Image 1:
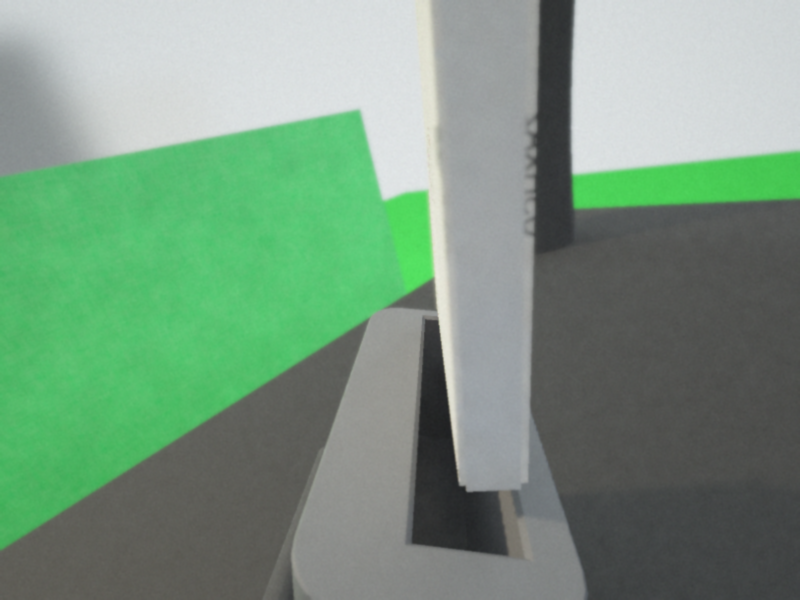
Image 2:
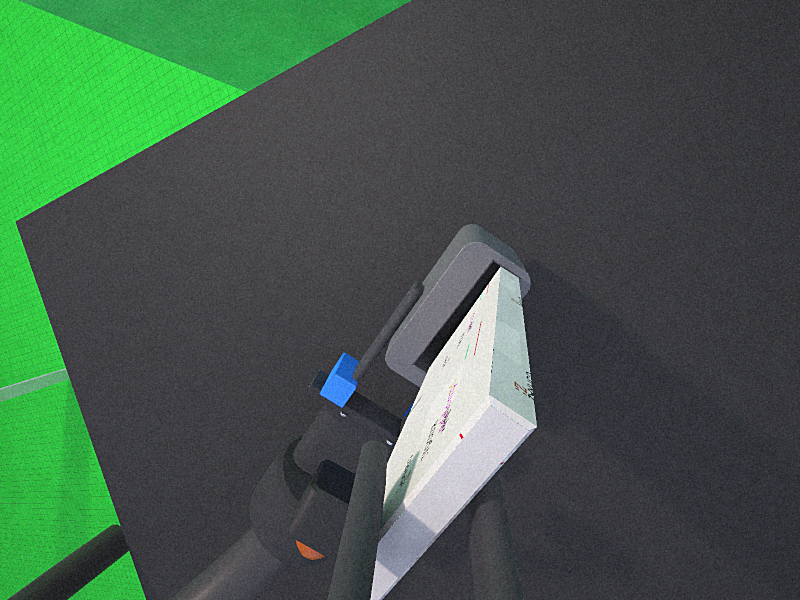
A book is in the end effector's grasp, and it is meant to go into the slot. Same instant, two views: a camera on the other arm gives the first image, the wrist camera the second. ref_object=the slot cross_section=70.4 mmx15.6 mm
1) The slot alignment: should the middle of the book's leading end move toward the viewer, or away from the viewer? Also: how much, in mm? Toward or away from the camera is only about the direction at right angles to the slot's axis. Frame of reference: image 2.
Away, 1 mm

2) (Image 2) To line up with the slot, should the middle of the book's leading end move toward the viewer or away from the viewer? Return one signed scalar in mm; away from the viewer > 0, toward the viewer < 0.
1

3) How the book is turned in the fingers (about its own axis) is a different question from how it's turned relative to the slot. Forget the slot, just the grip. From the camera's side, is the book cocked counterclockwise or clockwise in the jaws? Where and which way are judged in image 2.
clockwise

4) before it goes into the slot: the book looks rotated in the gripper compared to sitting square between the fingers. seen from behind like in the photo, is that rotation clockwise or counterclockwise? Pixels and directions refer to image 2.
clockwise

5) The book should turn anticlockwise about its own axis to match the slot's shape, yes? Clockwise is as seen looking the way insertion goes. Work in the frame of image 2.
No

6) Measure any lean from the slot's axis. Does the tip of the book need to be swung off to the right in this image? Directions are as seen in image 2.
No.

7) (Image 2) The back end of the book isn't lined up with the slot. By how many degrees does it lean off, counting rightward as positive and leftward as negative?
-7°

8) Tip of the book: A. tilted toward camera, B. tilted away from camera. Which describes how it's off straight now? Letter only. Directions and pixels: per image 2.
B

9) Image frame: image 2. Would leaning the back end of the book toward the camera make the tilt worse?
Yes
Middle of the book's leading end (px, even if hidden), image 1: [467, 369]
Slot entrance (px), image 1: [456, 390]
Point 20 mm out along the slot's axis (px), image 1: [468, 307]
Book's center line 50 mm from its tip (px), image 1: [456, 127]
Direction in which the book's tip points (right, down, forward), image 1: [0.11, 0.92, 0.37]
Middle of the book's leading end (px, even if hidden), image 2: [471, 324]
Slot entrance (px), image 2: [463, 324]
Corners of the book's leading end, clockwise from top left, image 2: [501, 268], [516, 277], [444, 375], [432, 366]
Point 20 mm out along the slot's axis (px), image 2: [464, 342]
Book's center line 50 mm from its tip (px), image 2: [460, 365]
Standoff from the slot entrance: 3 mm
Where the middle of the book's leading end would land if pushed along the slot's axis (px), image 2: [471, 321]
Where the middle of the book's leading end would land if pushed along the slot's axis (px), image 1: [465, 381]

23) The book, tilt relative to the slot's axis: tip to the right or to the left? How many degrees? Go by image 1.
Right, 9 degrees

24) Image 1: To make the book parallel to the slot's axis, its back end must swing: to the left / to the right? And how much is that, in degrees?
Right, 9 degrees
